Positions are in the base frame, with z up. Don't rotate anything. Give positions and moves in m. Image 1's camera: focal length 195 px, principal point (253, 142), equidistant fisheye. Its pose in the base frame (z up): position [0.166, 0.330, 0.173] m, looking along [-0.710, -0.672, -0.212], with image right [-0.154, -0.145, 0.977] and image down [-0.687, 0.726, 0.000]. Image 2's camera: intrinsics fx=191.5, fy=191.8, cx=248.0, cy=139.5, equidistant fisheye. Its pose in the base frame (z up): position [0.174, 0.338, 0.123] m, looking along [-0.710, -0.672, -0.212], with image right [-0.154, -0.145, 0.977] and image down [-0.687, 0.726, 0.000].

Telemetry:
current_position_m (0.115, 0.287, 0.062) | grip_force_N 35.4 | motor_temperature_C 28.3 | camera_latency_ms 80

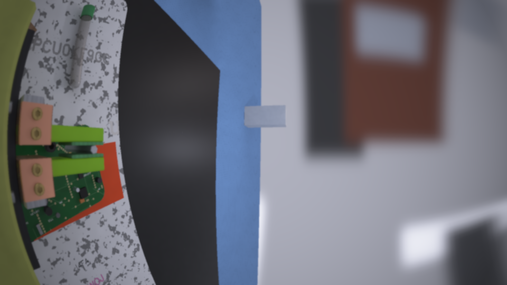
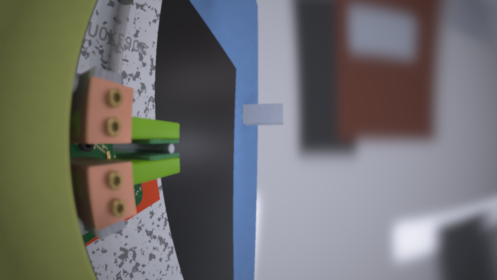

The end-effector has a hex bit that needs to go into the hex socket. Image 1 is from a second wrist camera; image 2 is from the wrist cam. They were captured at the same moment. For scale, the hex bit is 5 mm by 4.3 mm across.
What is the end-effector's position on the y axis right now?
0.287 m

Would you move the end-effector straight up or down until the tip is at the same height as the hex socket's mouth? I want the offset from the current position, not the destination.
(0.000, 0.000, -0.024)

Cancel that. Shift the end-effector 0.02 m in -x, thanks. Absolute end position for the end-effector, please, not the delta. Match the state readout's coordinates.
(0.095, 0.287, 0.062)

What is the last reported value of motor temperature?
28.3 C
